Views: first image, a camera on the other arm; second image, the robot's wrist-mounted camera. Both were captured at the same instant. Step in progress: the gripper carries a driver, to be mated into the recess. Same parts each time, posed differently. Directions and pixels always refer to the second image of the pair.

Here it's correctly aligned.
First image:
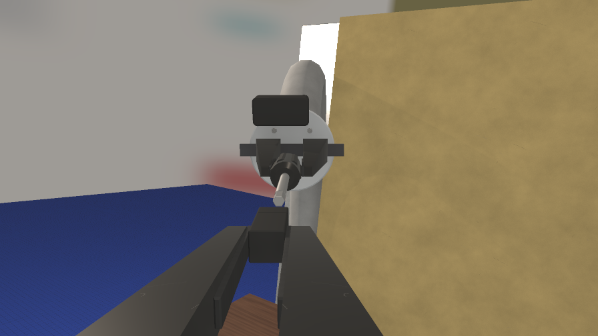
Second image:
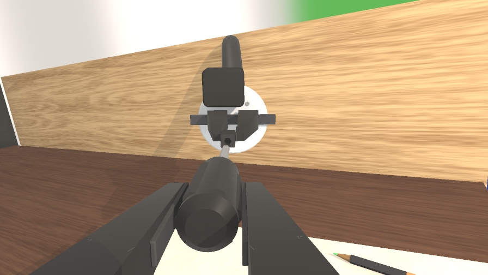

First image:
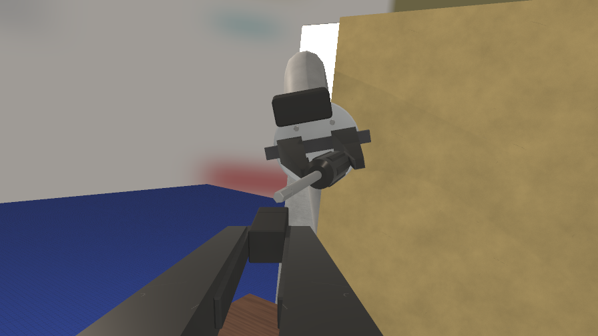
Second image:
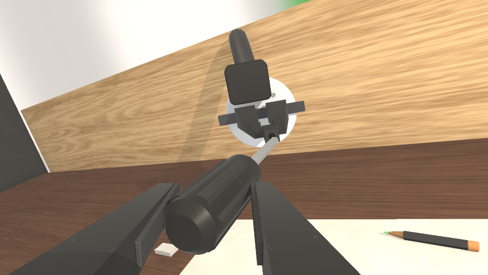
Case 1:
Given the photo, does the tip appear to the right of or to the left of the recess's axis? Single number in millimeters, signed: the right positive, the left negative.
0
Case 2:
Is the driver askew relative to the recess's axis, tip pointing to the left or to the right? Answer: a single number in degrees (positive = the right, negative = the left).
19
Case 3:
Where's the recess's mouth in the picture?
(271, 136)
